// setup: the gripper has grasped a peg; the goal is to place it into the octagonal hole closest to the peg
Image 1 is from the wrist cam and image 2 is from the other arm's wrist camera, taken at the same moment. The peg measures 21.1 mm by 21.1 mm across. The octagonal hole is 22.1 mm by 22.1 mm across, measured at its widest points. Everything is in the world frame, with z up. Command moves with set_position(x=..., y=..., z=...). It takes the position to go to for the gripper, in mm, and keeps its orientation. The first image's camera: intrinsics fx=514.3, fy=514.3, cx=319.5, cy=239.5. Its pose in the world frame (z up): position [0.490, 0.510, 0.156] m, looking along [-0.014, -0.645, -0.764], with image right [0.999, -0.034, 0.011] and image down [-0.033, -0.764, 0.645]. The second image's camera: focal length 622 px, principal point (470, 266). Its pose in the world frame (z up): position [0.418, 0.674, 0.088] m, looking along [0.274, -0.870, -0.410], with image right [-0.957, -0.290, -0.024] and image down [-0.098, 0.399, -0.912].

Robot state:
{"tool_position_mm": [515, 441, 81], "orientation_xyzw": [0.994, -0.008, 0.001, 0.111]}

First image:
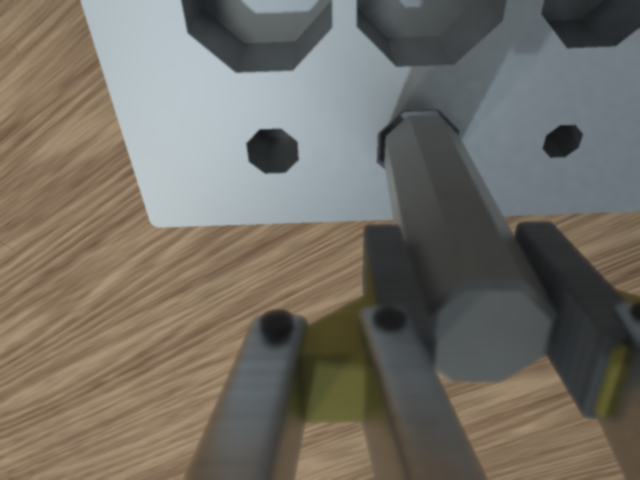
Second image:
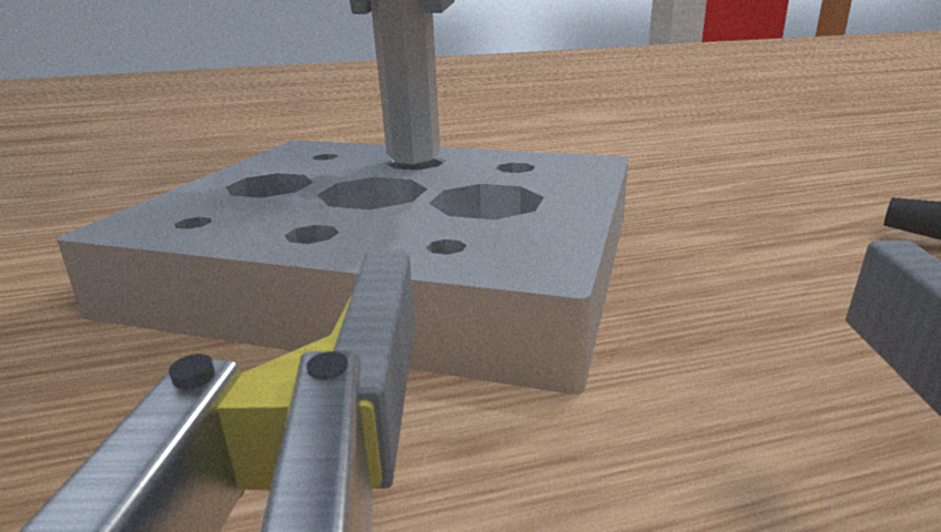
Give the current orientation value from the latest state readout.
[0.994, -0.008, 0.001, 0.111]
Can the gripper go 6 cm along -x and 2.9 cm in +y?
set_position(x=455, y=470, z=81)
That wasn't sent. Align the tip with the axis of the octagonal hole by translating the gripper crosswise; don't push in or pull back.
set_position(x=515, y=440, z=81)
